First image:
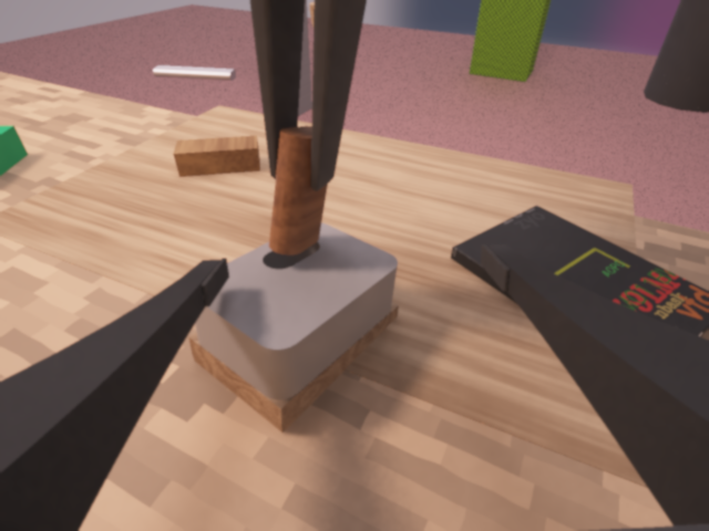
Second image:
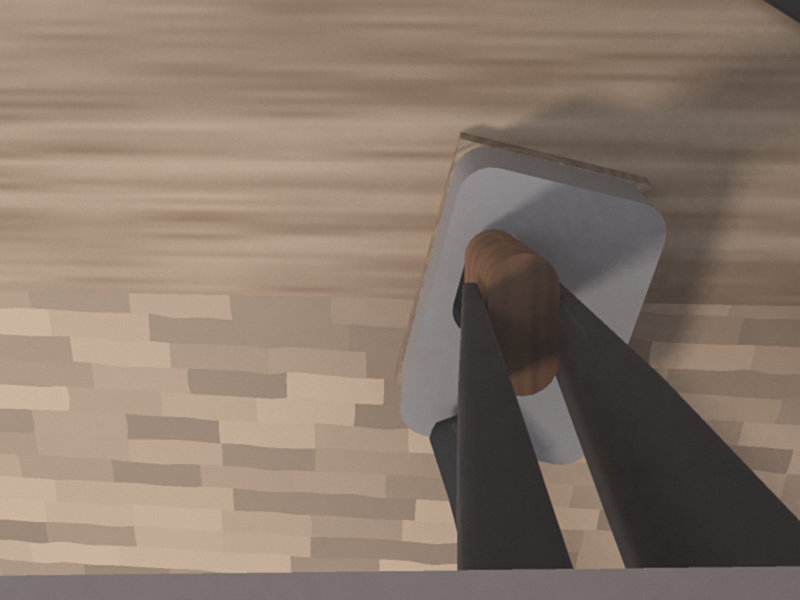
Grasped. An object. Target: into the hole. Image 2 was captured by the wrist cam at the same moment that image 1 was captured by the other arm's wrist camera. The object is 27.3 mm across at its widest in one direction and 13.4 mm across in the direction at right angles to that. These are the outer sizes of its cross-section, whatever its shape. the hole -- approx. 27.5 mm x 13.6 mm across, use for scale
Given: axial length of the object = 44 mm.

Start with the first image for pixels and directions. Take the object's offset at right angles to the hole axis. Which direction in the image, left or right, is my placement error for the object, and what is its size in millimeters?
Right, 1.2 mm
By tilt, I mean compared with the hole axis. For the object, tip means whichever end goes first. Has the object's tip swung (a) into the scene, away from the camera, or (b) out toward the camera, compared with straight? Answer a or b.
b
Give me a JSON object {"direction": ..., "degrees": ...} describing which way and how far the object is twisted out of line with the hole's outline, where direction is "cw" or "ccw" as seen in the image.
{"direction": "ccw", "degrees": 14}
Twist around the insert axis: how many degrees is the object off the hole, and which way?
14°, counterclockwise
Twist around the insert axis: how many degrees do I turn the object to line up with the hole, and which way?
14°, clockwise
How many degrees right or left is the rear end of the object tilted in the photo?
8° right.
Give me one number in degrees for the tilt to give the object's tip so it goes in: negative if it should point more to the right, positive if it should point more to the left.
-8°
